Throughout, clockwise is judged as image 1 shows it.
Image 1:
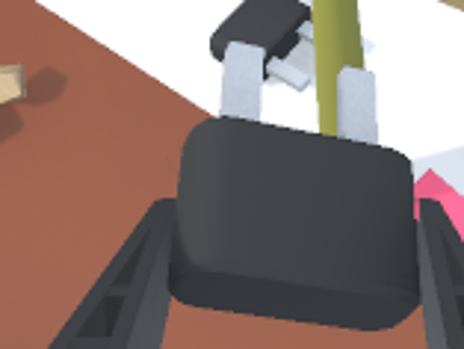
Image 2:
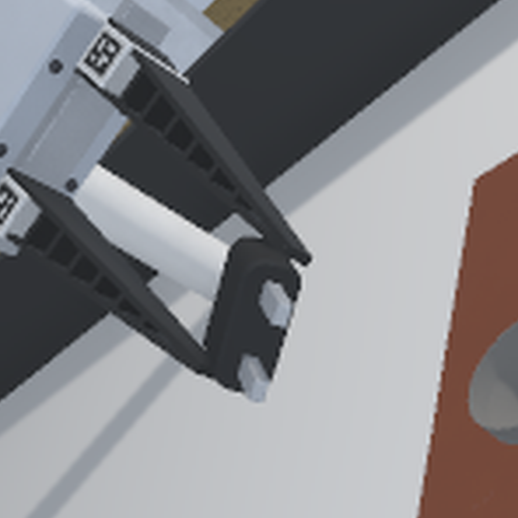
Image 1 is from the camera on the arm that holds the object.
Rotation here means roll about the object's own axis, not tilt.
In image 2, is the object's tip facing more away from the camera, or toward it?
toward

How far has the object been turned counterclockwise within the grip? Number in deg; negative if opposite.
-22
